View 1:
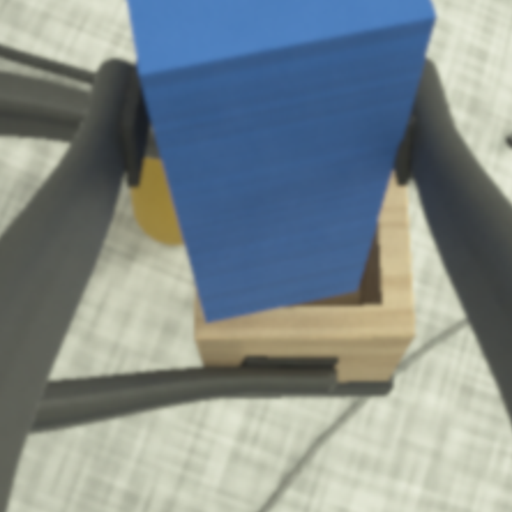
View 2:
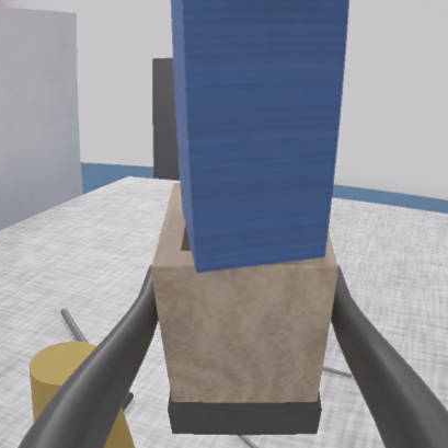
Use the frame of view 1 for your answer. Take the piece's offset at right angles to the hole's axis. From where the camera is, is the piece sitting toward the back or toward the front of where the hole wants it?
front
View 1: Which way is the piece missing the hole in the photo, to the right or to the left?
It's missing it to the left.
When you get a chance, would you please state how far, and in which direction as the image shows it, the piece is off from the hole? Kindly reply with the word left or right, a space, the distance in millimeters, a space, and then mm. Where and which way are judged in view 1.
left 7 mm
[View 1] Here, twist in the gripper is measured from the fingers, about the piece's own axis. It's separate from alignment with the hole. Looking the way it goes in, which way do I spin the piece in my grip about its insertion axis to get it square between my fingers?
Clockwise
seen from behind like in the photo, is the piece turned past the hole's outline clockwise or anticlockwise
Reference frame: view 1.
anticlockwise
